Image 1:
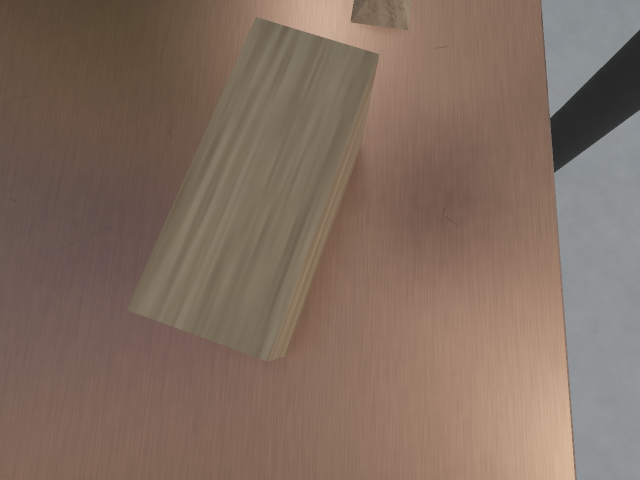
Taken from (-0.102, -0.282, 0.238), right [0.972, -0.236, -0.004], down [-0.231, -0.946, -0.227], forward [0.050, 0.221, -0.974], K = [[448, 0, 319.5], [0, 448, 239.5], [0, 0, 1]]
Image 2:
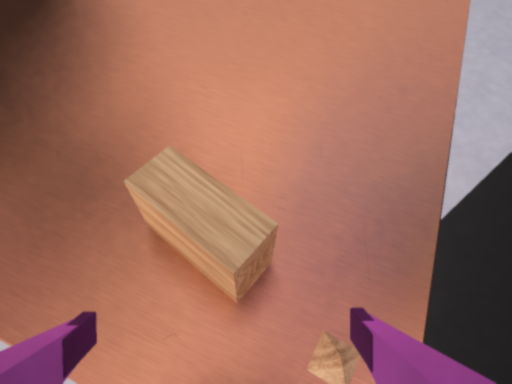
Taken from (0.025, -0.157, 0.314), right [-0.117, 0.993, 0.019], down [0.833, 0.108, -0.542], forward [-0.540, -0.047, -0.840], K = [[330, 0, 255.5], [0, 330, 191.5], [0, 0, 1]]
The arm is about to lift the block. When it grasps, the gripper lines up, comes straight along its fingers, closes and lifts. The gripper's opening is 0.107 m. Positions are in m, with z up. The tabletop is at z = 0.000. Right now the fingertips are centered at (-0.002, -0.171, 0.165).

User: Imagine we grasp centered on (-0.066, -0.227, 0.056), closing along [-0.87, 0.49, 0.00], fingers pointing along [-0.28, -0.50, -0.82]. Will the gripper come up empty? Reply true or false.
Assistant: true
